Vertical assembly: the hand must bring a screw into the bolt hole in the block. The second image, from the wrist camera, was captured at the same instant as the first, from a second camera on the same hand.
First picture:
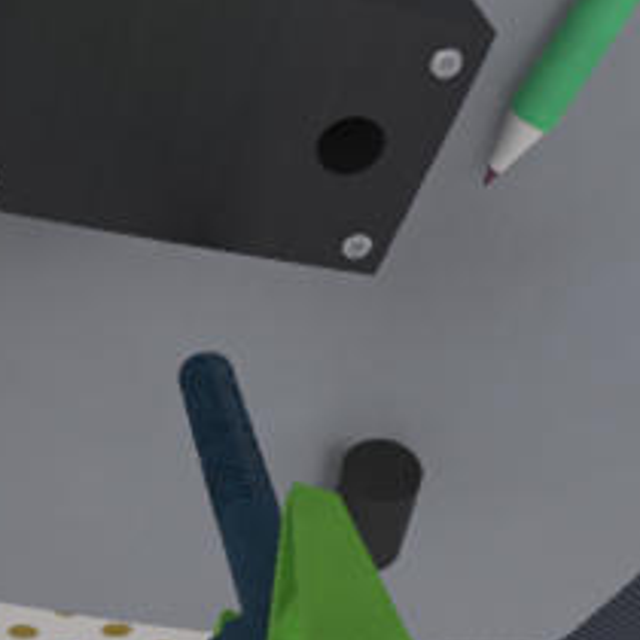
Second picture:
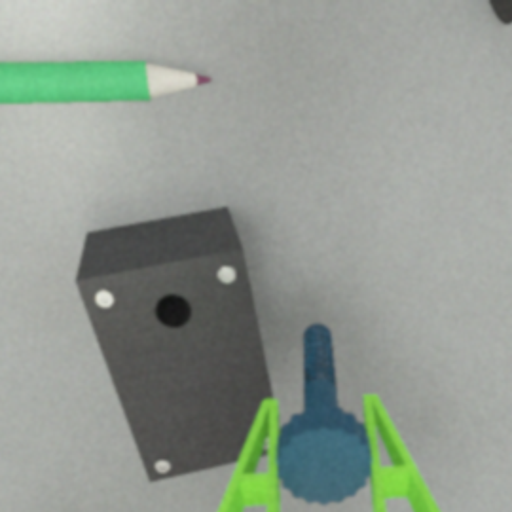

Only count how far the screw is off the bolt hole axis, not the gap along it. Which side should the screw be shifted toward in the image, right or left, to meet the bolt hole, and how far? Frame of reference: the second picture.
Left, 34.6 mm
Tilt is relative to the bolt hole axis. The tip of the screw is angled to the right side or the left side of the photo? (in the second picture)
It is angled to the right side.
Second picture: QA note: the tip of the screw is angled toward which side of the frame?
Right
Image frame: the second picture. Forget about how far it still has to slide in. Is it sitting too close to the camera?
No
